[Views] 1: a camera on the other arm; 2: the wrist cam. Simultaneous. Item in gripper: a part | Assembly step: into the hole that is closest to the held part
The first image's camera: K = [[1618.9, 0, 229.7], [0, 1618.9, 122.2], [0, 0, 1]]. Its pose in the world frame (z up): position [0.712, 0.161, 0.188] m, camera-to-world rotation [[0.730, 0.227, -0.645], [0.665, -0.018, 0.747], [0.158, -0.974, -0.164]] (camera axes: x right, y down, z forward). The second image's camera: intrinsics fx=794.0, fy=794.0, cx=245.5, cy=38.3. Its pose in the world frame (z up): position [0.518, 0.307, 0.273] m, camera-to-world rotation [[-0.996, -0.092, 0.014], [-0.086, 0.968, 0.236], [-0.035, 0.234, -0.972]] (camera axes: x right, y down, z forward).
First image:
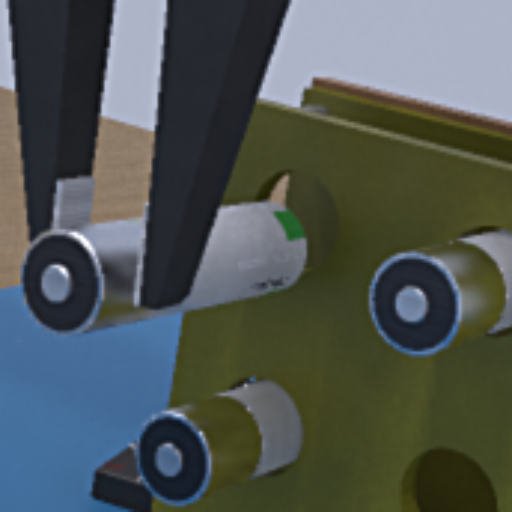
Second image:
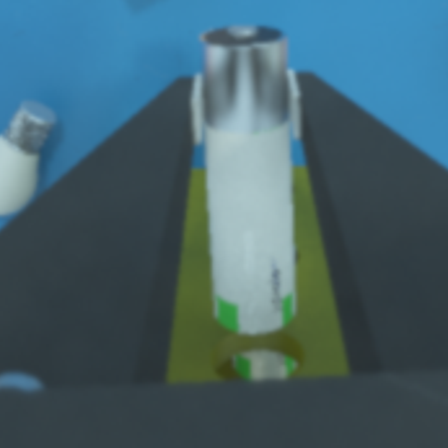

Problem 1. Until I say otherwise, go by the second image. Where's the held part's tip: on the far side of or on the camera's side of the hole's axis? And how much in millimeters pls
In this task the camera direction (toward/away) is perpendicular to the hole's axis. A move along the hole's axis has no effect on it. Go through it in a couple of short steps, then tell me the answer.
The second image: tip at (255, 310), hole at (257, 356)
The first image: tip at (269, 246), hole at (294, 221)
Let g be the gap along the axis, d the offset away from the second image's camera, and s the offset to the right in the second image
s ≈ -0.1 mm
In the second image it looks 9.6 mm out along the axis: 0.82 g + 0.58 d = 9.6
In the first image it looks 4.1 mm across the axis (down is positive): 0.94 d - 0.35 s = 4.1
Solving: g = 8.6 mm, d = 4.3 mm
So: 4.3 mm to the far side

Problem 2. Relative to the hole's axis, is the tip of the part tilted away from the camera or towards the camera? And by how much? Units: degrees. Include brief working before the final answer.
Tip at (255, 310)
50 mm back along its center line: (245, 103)
If it were straight, that would be at (245, 101)
The difference has a component of 1.1 px towards the camera
At about 1.46 px/mm, that's 1.1 / 1.46 = 0.8 mm
Its rear end leans asin(0.8 / 50) = 1° that way, so its tip points away from the camera
So: 1° away
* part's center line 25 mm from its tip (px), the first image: (197, 259)
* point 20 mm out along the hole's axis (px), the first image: (240, 231)
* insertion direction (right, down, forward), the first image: [0.57, -0.05, 0.82]
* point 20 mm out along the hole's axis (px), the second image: (254, 276)
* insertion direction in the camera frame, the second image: [0.04, 0.97, 0.23]
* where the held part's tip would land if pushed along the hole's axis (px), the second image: (256, 344)
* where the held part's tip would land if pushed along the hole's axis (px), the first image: (292, 241)
